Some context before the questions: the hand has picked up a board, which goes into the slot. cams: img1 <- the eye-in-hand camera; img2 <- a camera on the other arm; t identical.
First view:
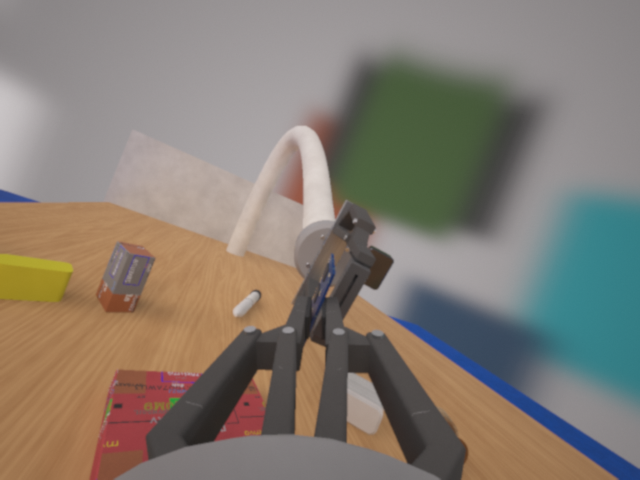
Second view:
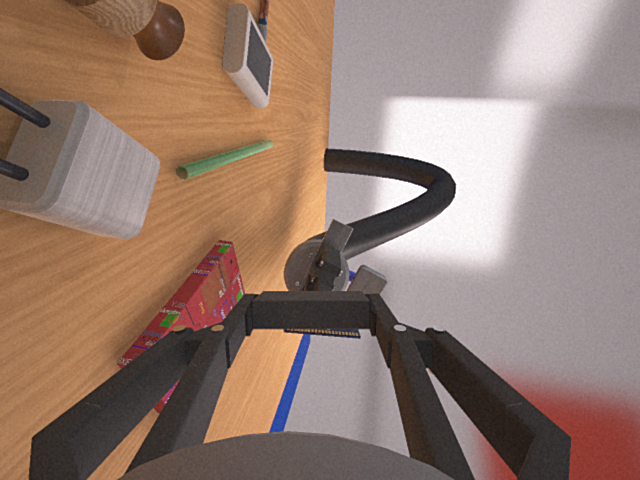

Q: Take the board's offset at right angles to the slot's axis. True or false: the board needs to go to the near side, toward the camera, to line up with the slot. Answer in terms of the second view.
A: True
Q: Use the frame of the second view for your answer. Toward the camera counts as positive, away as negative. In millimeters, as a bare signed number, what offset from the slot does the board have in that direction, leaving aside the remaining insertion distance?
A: -18
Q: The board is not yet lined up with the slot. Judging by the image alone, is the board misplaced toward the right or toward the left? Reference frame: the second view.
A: Toward the right
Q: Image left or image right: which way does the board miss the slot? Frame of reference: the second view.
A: Image right
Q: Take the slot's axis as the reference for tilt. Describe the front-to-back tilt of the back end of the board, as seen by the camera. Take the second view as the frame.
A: Leaning toward the camera
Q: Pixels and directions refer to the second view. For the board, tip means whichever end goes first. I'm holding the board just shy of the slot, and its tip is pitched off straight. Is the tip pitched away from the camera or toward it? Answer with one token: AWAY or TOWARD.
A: AWAY
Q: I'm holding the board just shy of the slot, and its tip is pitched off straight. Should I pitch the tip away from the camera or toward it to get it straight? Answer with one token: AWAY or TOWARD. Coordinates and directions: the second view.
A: TOWARD
